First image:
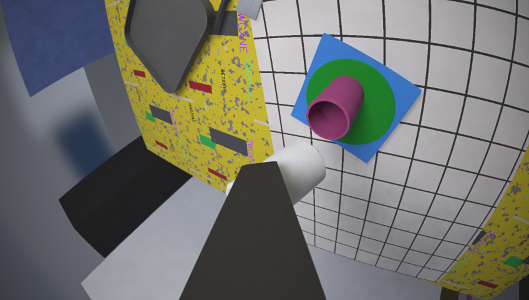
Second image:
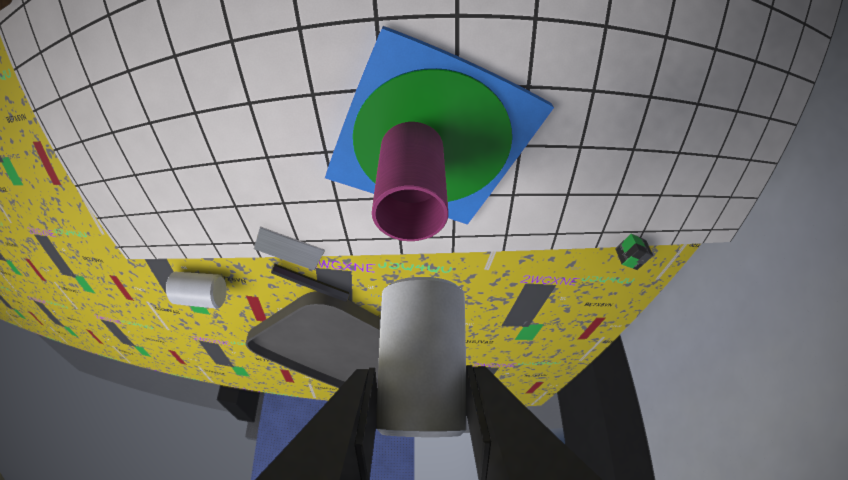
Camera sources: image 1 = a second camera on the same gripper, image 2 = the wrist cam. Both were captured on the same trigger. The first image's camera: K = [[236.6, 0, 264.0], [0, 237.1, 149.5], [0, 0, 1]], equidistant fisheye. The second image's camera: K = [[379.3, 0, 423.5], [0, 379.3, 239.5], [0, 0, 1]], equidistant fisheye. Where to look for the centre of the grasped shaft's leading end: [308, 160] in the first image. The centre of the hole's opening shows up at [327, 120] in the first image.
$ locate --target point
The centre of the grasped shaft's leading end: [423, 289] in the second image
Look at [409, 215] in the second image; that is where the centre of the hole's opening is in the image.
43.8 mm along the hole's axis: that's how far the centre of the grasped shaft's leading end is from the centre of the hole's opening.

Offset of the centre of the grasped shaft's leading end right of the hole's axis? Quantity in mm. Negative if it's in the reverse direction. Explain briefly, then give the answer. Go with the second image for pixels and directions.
Tip at [423, 289], hole at [409, 215]
Gap along the axis ≈ 43.8 mm
Pushed straight in, it lands at [422, 211]
Its miss has a component of 12.9 px right
Scale that way ≈ 2.16 px/mm
Offset = 12.9 / 2.16 = 6.0 mm
So: 6.0

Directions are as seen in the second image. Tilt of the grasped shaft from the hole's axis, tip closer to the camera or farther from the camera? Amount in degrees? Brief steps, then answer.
If it were straight, the grasped shaft would be seen about 55° from end-on
It's seen about 70° from end-on
Its rear end leans 70 - 55 = 15° farther from the camera, so its tip points closer to the camera
So: Closer, 15°

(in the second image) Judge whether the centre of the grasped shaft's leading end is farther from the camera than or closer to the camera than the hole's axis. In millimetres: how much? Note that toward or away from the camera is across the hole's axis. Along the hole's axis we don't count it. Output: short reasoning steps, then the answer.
The second image: tip at [423, 289], hole at [409, 215]
The first image: tip at [308, 160], hole at [327, 120]
Let g be the gap along the axis, d the offset away from the second image's camera, and s the offset to the right in the second image
s ≈ 6.0 mm
In the second image it looks 28.0 mm out along the axis: 0.69 g + 0.72 d - 0.02 s = 28.0
In the first image it looks 5.6 mm across the axis (right is positive): -0.87 d + 0.49 s = 5.6
Solving: g = 43.9 mm, d = -3.1 mm
So: Closer, 3.1 mm

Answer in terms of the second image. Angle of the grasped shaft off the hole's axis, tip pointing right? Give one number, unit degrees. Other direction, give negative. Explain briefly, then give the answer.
Tip at [423, 289]
50 mm back along its center line: [421, 423]
If it were straight, that would be at [424, 417]
The difference has a component of 2.5 px left
At about 3.02 px/mm, that's 2.5 / 3.02 = 0.8 mm
Its rear end leans asin(0.8 / 50) = 1° that way, so its tip points right
So: 1

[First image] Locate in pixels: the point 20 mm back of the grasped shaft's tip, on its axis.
[286, 177]

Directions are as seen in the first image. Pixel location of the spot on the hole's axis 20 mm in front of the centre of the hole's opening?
[317, 133]

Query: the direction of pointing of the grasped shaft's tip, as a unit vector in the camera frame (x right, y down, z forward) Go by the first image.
[0.74, -0.45, 0.50]

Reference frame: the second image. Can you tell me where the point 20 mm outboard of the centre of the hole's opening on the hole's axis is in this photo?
[409, 248]

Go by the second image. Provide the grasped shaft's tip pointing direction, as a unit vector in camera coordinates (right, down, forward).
[0.02, -0.89, 0.46]

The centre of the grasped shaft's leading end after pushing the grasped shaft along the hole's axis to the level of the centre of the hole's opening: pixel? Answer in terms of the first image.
[330, 127]

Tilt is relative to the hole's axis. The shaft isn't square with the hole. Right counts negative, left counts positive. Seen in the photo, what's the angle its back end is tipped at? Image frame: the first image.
14°

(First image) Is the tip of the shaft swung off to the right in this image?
Yes.
